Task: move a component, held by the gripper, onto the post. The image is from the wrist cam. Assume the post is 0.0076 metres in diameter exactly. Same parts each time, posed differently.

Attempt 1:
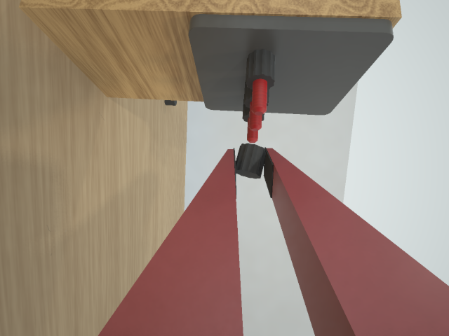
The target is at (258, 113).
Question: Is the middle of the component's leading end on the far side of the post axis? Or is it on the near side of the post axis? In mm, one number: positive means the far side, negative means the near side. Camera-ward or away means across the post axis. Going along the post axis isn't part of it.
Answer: +13
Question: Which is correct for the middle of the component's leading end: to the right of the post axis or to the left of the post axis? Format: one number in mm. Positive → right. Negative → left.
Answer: -2
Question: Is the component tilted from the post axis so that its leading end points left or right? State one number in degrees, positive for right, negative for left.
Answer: +11
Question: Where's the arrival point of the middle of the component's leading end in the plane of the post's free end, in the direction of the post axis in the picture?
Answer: (254, 123)

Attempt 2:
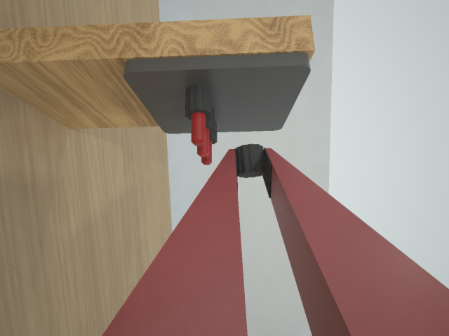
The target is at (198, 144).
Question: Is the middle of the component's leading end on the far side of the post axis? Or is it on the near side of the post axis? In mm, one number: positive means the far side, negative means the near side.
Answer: +1
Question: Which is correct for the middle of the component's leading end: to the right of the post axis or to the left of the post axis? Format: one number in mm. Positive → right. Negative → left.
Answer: +28
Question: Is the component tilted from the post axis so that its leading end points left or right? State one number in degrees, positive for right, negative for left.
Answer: -3
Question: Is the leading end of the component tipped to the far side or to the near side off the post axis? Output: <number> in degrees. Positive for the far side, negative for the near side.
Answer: 0
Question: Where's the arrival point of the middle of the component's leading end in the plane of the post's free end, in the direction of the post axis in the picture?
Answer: (248, 144)

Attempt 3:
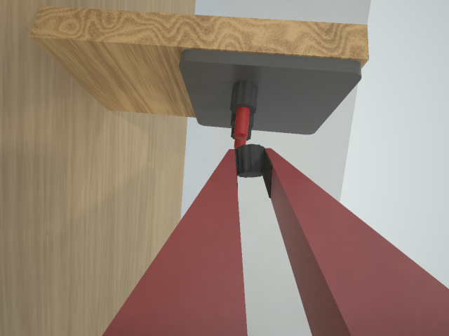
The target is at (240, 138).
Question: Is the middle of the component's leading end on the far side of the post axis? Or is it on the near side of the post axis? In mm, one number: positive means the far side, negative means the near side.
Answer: -2
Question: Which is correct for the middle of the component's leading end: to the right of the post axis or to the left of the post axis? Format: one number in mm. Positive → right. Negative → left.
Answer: +6
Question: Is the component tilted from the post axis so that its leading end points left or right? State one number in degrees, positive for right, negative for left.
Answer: -7
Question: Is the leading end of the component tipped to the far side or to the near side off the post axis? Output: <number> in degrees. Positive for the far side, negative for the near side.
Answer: 0
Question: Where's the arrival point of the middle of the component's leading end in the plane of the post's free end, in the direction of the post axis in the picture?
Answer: (250, 137)

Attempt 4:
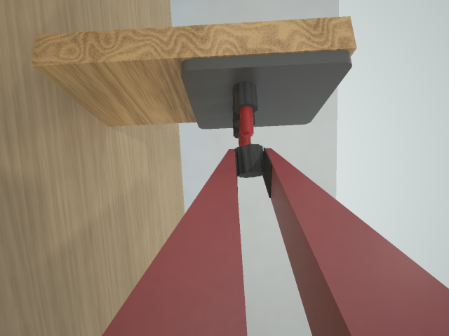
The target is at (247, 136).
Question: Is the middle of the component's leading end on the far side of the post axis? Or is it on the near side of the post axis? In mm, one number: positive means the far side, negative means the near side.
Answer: -9
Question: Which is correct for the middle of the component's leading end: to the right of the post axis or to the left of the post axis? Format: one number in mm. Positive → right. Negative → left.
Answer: 0
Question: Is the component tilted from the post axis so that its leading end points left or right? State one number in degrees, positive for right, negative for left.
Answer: -3
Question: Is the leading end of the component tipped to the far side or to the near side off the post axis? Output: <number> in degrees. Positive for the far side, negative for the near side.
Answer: 0
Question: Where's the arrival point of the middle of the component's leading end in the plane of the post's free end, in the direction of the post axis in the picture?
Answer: (247, 130)

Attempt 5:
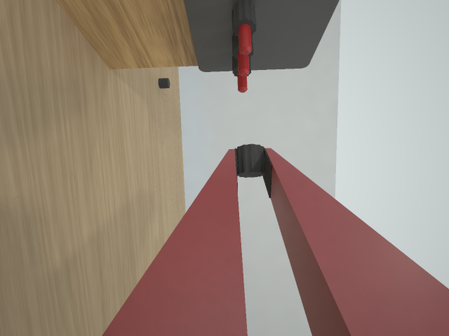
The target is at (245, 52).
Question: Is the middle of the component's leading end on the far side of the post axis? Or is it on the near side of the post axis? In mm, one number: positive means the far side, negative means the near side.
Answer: 0
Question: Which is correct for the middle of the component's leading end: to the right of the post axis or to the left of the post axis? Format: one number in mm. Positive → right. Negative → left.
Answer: 0
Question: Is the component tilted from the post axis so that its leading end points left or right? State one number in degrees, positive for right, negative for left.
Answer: 0
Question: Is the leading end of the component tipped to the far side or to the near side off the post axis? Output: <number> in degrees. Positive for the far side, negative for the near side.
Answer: 0
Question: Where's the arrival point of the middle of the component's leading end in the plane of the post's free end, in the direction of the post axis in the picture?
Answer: (245, 52)

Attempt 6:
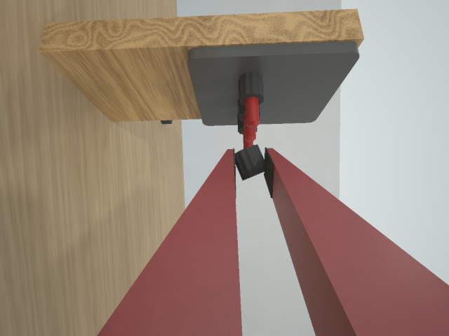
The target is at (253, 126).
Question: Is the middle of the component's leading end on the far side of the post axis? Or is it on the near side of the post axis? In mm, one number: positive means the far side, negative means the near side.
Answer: -6
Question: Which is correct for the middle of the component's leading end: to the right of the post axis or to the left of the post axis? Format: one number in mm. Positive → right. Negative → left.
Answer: -5
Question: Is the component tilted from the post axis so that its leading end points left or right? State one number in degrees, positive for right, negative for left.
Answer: -20
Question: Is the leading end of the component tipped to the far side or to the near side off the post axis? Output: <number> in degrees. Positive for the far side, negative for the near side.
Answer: -14
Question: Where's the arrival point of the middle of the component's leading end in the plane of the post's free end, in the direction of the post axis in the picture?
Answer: (243, 122)
